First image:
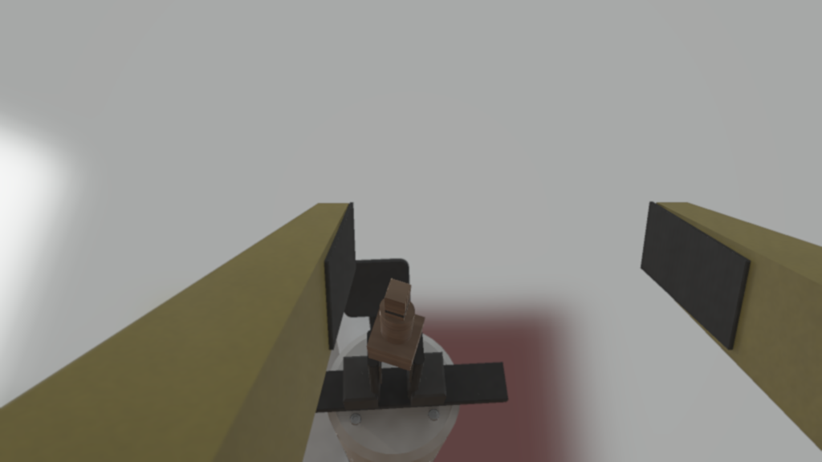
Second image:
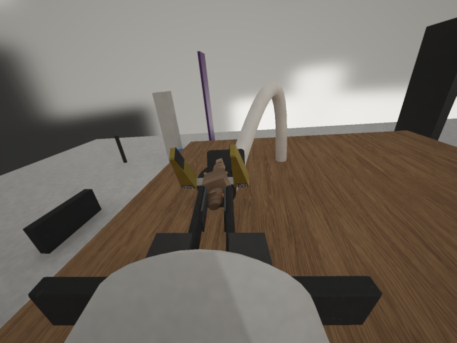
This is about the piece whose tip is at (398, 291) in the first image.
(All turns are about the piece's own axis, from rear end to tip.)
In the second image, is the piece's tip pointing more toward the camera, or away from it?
Away
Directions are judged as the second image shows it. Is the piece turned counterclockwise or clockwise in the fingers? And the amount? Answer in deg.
Counterclockwise, 21°
